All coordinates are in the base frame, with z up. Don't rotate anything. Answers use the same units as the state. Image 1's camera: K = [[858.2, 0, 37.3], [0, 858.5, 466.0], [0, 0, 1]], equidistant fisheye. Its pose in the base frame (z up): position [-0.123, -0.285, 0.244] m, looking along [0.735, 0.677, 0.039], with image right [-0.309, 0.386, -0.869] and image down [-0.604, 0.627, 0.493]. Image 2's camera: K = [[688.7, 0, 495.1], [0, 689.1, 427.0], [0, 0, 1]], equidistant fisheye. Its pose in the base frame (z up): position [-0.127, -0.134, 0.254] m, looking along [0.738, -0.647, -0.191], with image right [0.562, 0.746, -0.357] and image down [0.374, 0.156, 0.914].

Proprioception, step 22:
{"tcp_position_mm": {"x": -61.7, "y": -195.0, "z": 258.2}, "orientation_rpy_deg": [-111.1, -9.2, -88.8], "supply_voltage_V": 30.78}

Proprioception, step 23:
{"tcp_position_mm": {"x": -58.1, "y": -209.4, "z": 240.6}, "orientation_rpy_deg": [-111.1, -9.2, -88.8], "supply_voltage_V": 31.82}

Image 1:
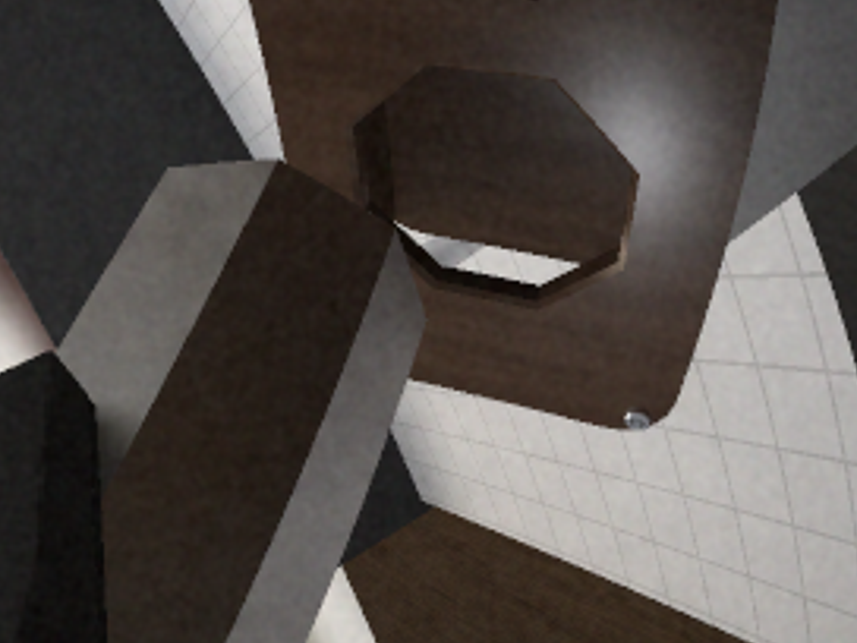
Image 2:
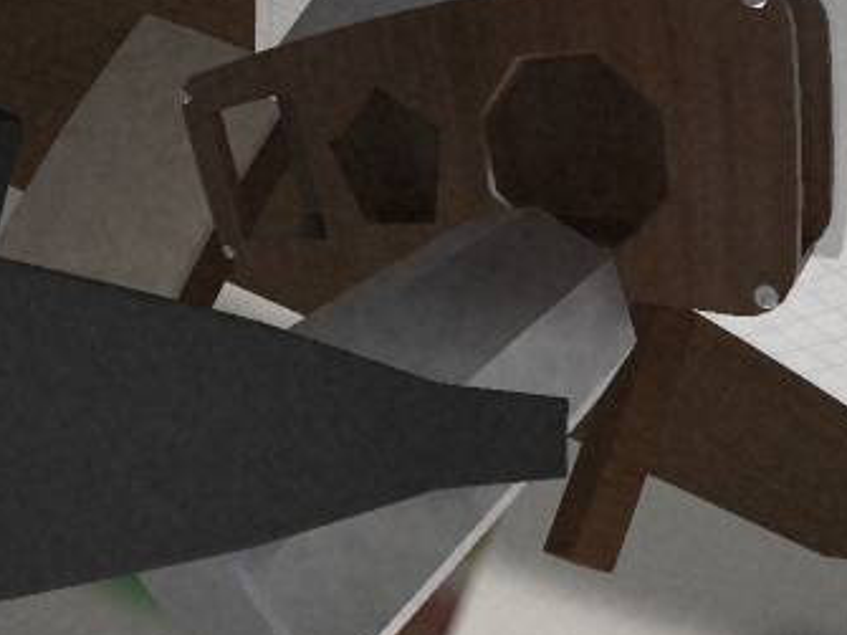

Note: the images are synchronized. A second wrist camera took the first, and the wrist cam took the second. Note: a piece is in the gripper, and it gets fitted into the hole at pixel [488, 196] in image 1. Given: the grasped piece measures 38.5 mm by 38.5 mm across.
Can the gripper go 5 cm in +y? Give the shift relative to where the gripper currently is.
{"x": 0.0, "y": 50.0, "z": 0.0}
